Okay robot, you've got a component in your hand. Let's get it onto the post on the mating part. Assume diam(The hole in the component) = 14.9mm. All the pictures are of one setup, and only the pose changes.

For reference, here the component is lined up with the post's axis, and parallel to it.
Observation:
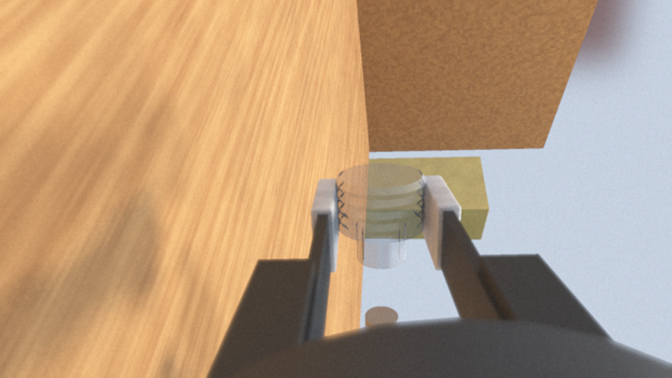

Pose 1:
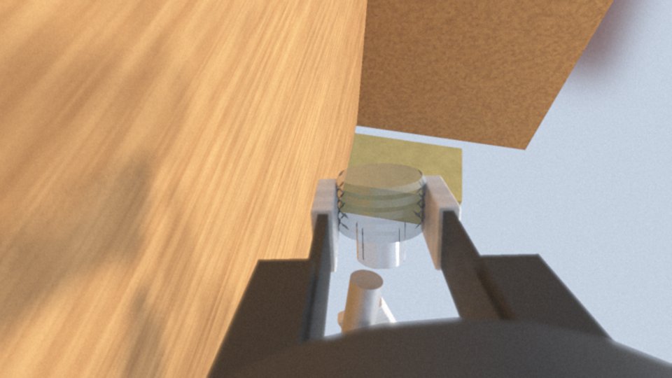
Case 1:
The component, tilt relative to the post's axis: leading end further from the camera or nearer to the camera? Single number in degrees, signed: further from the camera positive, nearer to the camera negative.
-2
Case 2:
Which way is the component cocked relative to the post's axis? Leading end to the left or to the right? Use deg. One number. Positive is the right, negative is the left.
10
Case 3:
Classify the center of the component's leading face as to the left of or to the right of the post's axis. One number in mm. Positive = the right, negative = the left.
4.1
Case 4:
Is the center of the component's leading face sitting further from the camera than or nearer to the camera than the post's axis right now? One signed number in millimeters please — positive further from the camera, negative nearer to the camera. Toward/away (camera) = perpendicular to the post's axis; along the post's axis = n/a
-2.2
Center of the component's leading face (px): (380, 257)
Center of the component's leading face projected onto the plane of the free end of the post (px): (375, 284)
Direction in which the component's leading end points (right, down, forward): [0.04, 0.94, 0.33]
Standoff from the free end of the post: 13.4 mm

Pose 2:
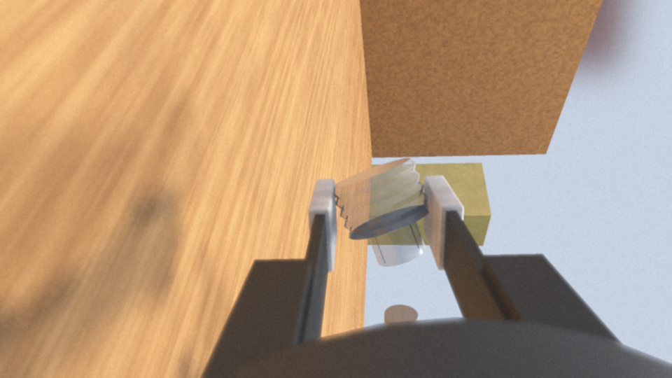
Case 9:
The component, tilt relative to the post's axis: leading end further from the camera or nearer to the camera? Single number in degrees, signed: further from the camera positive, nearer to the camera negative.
-8
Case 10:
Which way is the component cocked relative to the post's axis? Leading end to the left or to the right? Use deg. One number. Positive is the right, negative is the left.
20
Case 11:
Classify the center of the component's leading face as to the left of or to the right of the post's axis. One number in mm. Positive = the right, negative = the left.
0.2
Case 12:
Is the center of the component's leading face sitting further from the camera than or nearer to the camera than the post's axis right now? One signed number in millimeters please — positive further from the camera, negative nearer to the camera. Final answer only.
-4.1
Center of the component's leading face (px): (401, 255)
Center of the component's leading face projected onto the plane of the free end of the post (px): (401, 320)
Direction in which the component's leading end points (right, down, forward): [0.36, 0.93, 0.11]
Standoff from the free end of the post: 30.0 mm

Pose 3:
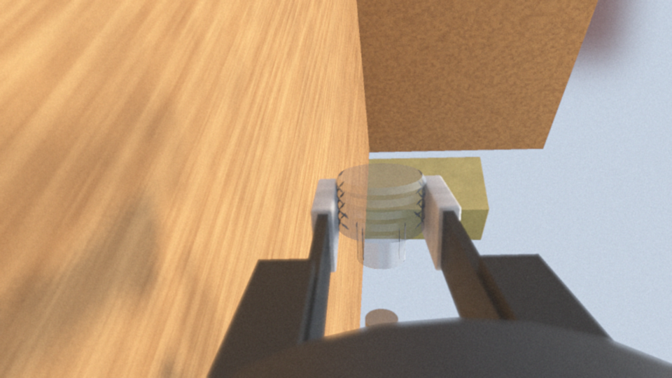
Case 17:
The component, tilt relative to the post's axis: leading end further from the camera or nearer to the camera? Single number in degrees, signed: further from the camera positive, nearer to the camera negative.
0
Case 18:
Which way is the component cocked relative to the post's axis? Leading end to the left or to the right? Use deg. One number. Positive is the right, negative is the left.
0
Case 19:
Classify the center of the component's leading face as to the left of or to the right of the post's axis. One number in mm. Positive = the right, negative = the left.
0.0
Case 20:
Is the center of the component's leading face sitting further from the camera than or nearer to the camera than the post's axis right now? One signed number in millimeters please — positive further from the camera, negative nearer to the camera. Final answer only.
0.0
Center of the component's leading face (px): (380, 257)
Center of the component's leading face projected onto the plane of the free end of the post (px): (381, 318)
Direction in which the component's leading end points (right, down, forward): [0.04, 0.94, 0.33]
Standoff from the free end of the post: 29.9 mm

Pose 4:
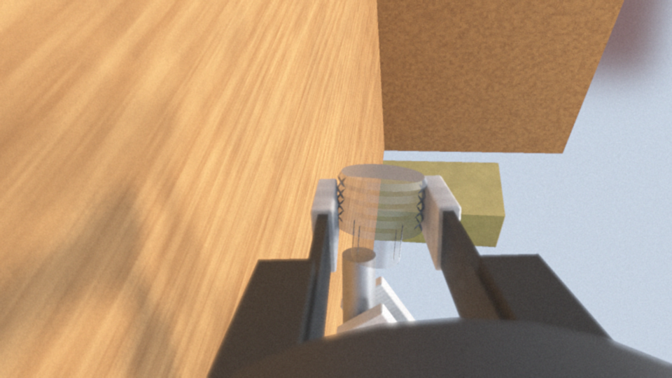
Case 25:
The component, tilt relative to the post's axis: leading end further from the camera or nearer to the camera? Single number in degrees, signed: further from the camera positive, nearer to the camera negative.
-2
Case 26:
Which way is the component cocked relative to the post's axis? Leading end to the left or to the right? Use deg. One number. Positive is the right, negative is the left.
-4
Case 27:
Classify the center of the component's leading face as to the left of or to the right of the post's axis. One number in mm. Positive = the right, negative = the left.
6.8
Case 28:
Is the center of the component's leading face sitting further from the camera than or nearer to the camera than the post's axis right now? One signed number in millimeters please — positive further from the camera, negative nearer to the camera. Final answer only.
-6.5
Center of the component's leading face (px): (375, 257)
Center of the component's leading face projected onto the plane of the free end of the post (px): (375, 262)
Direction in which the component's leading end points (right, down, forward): [-0.05, 0.96, 0.28]
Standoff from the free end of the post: 2.0 mm

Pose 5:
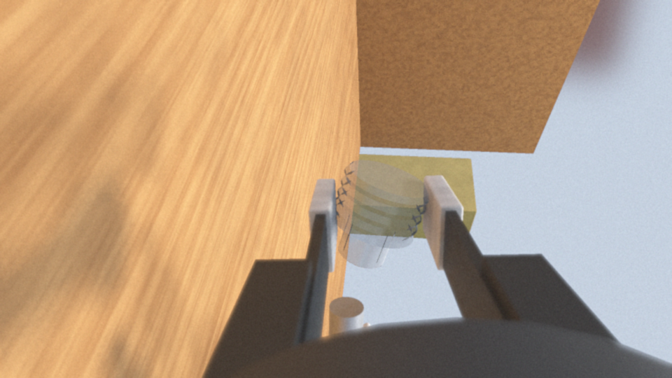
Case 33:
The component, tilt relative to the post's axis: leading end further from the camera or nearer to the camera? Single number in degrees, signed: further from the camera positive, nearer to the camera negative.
2
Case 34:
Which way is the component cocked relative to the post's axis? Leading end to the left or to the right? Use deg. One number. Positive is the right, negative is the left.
-16
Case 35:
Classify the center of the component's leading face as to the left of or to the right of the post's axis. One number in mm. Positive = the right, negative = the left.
5.0
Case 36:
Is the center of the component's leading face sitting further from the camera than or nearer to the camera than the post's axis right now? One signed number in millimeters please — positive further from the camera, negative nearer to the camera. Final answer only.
7.1
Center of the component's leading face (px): (360, 254)
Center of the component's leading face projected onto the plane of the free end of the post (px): (358, 297)
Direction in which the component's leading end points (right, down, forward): [-0.29, 0.88, 0.38]
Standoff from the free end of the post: 20.8 mm

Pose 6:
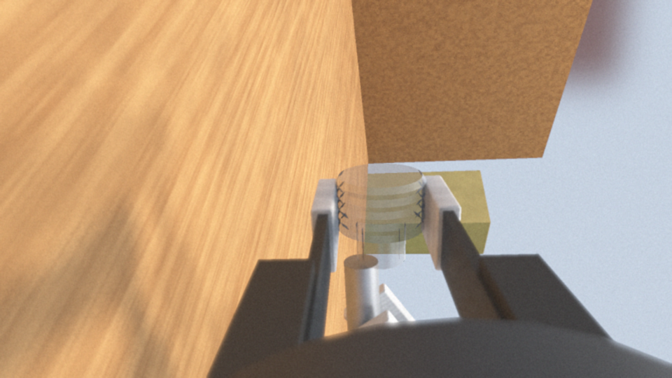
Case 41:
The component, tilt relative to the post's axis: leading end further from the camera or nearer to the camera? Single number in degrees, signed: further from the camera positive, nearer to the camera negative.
3
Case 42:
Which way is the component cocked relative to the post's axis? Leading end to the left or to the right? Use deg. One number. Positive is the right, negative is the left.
-1
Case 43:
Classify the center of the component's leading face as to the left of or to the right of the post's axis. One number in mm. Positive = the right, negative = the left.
8.3
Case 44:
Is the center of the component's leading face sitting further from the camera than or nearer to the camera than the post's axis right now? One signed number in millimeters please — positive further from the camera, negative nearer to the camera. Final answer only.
-1.6
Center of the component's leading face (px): (380, 257)
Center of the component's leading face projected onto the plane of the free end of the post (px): (381, 262)
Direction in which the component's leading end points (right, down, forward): [0.04, 0.94, 0.33]
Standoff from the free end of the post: 2.5 mm

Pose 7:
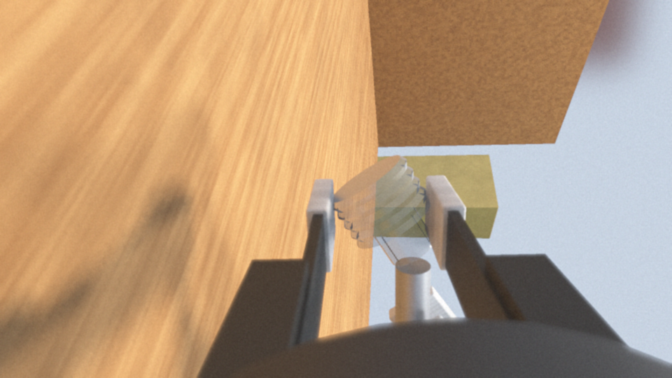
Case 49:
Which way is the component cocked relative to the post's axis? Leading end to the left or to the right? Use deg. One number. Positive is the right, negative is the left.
32
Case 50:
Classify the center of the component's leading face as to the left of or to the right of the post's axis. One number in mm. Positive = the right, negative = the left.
-0.1
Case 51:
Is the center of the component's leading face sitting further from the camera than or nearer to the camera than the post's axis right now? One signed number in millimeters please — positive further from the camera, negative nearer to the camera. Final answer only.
0.0
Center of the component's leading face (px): (412, 250)
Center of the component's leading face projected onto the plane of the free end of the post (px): (412, 265)
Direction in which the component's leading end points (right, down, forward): [0.56, 0.81, 0.18]
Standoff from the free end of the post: 6.7 mm
